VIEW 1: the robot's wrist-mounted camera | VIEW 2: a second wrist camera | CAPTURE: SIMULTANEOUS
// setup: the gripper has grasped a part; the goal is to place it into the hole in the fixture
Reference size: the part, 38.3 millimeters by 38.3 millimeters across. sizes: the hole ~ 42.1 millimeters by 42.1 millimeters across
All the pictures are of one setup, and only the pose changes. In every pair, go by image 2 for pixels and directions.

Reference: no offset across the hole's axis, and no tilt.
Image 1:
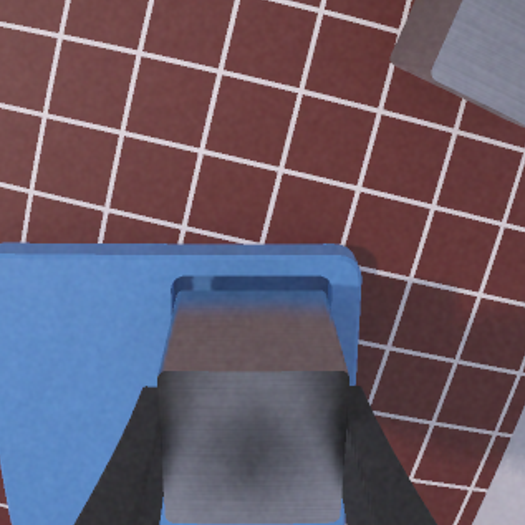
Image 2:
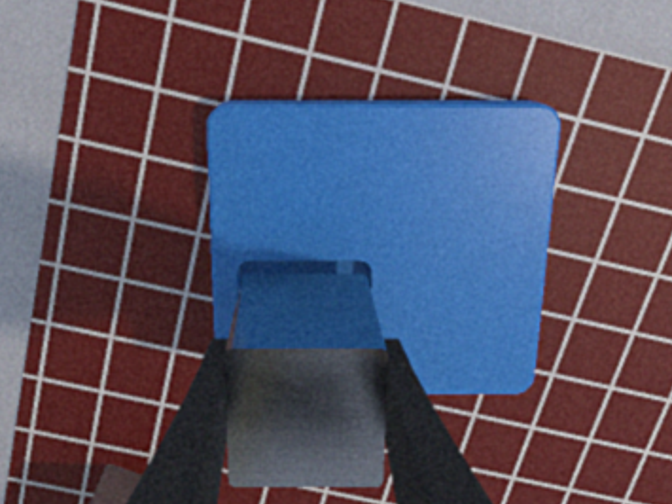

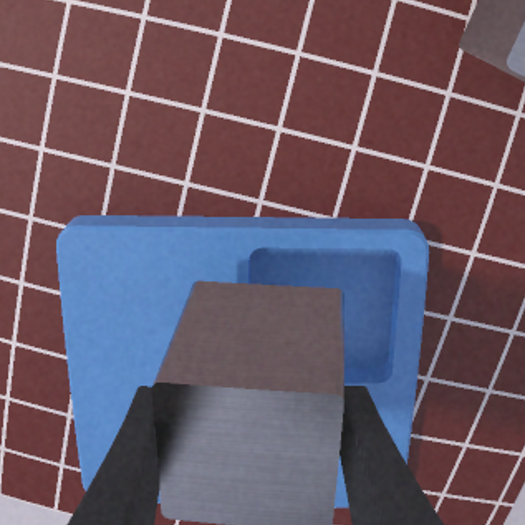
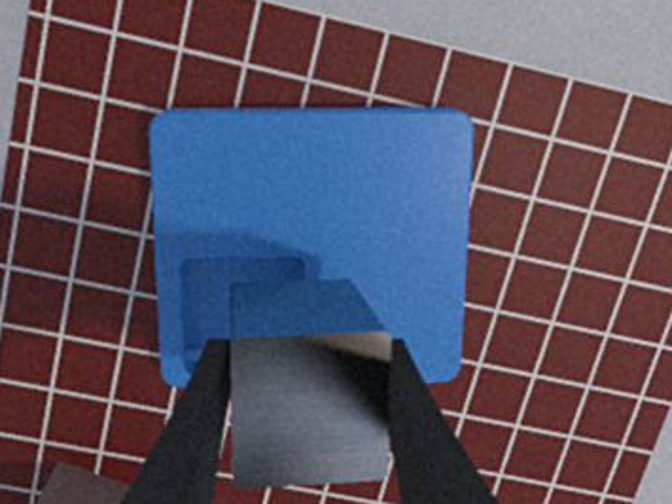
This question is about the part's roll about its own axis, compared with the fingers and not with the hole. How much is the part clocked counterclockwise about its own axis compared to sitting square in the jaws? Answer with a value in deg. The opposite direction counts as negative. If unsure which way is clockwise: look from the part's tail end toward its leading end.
-0.2
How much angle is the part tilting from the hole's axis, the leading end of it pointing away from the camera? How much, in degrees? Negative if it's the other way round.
4.5
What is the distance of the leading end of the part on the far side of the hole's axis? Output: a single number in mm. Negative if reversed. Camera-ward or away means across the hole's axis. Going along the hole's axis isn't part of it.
-0.8
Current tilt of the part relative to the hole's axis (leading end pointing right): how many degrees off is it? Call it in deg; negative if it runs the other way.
-4.2
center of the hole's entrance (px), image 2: (243, 317)
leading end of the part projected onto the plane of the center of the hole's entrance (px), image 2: (290, 315)
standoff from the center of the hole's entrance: 19.1 mm

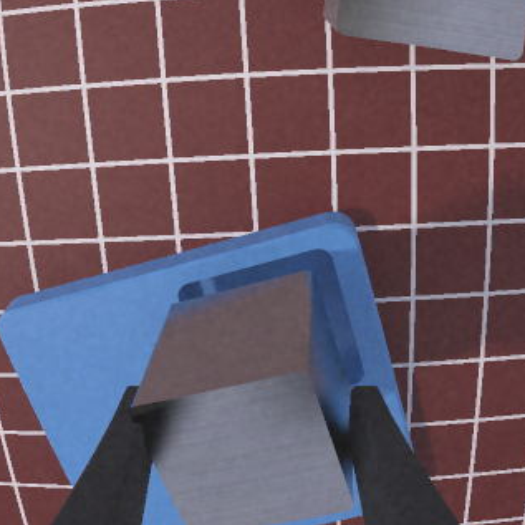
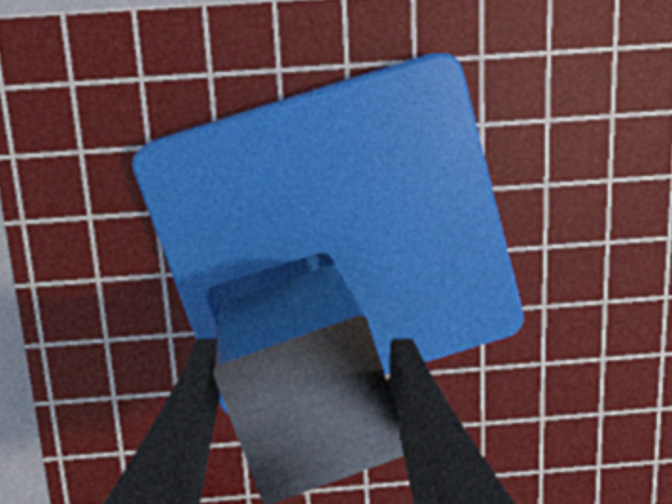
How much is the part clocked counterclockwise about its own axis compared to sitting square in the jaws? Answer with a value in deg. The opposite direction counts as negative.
18.3
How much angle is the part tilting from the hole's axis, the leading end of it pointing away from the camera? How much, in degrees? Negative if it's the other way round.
3.4
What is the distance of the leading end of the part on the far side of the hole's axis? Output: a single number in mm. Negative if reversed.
0.2
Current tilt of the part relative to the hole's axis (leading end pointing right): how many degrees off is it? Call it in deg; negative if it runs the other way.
-3.4
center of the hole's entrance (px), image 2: (286, 328)
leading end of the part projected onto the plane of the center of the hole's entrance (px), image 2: (295, 328)
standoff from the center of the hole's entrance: 8.5 mm

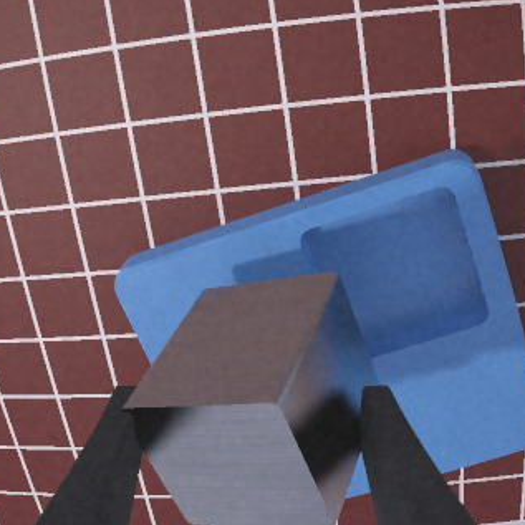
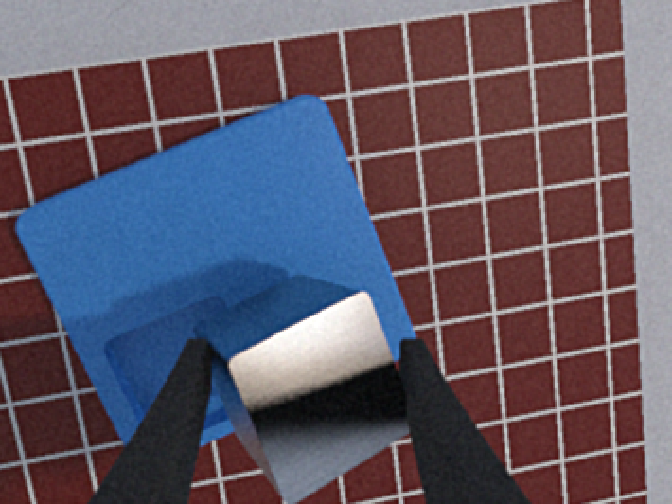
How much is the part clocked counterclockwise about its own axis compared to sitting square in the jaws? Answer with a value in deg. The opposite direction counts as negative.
22.4
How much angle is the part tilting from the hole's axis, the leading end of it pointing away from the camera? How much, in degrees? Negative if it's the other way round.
10.4
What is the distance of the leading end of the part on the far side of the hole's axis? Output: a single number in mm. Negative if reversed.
-11.7
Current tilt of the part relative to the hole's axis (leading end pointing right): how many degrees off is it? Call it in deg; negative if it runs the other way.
-13.2
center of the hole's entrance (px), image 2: (186, 373)
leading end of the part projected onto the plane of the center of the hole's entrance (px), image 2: (267, 335)
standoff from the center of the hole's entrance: 15.4 mm

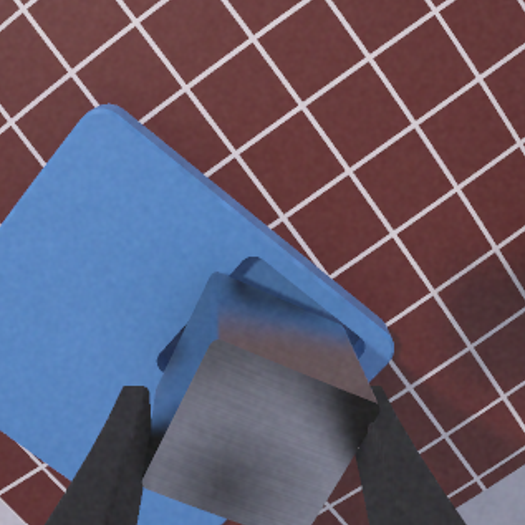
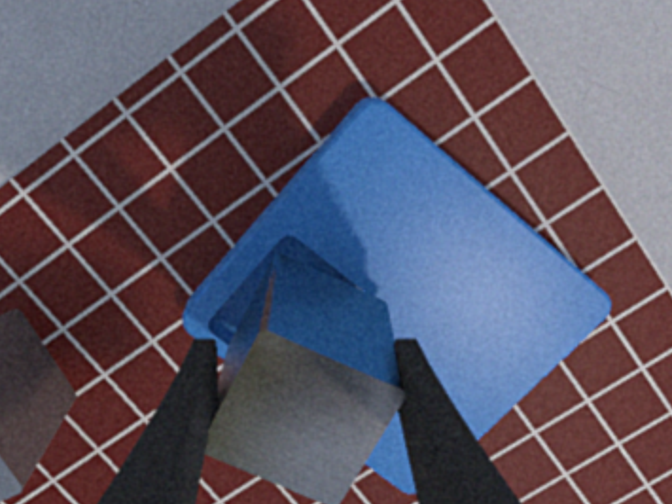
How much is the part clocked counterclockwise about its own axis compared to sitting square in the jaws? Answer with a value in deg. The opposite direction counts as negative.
-25.3
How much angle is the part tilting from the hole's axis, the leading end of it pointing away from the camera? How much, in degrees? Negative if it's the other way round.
-2.3
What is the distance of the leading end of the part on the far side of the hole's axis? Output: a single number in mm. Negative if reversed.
0.5
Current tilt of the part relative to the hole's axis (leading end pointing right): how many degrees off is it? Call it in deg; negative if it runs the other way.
2.4
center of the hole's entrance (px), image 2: (296, 319)
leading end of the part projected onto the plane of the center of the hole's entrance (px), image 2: (306, 321)
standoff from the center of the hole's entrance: 4.9 mm

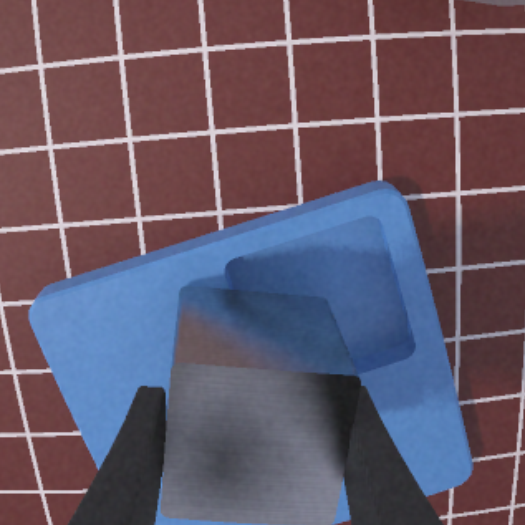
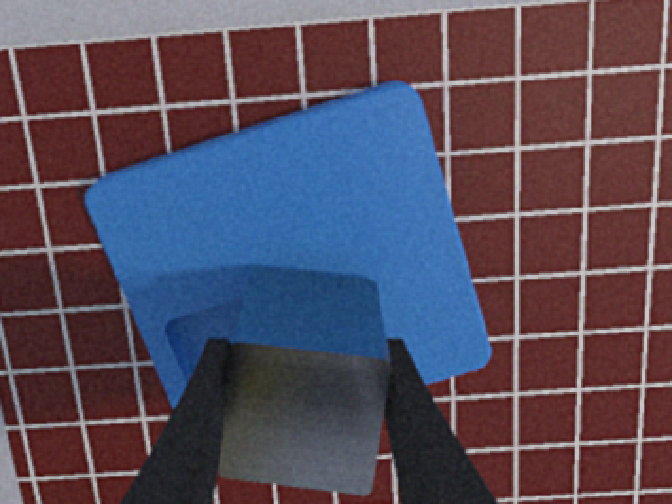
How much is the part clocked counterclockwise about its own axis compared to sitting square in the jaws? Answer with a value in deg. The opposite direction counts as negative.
-6.1
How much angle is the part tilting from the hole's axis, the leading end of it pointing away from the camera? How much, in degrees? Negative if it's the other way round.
-0.8
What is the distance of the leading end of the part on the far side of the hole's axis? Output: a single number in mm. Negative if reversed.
-14.1
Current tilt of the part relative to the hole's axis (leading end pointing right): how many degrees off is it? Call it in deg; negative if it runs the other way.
2.0
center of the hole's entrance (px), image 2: (246, 361)
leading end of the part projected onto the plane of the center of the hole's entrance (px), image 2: (308, 325)
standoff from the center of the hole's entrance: 2.9 mm
